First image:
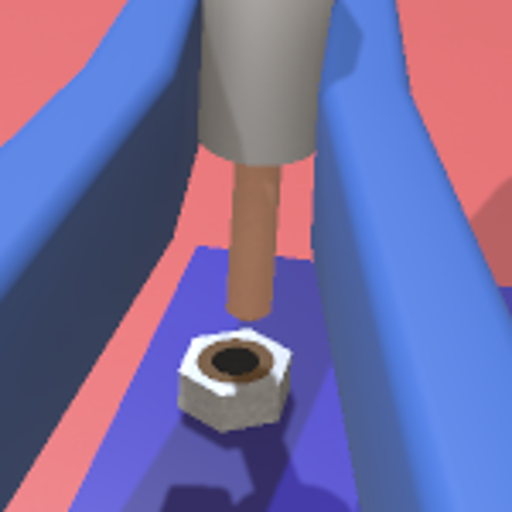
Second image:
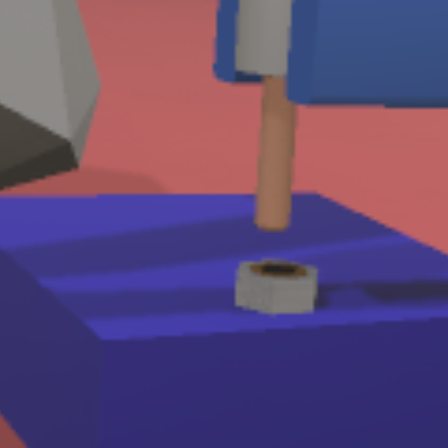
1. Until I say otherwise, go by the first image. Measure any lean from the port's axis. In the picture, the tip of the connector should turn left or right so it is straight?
right
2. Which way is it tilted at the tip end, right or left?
left
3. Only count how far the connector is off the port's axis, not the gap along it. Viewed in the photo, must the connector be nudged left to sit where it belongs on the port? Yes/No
Yes
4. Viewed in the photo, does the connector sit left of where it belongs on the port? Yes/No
No
